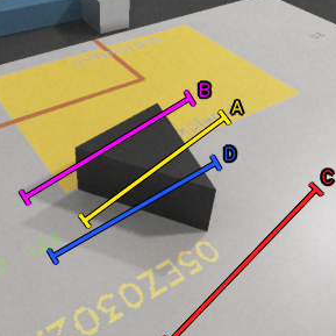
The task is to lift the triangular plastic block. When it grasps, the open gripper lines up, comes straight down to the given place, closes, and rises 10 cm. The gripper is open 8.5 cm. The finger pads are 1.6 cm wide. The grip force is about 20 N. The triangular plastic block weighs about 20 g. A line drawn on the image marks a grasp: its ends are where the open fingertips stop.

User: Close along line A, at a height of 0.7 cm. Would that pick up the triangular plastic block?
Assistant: Yes
